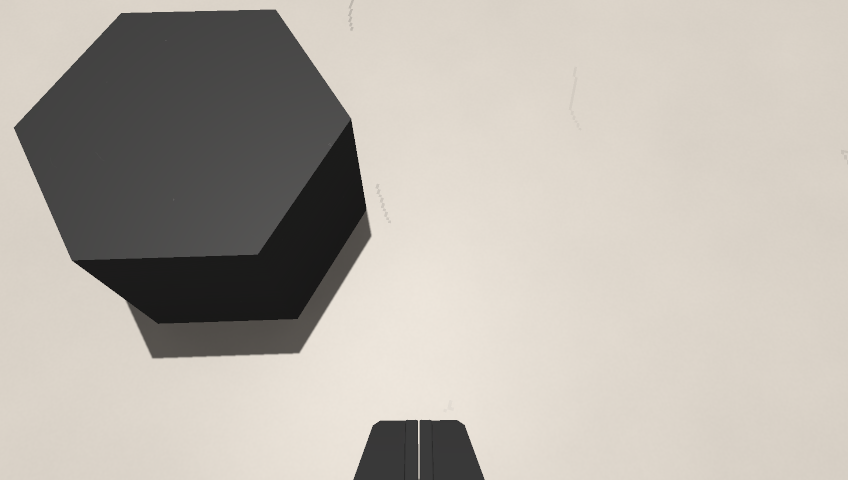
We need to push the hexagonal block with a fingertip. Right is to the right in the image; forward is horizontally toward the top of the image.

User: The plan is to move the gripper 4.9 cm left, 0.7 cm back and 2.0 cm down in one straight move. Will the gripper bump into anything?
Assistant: No

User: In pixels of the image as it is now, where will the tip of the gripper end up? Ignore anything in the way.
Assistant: (182, 475)
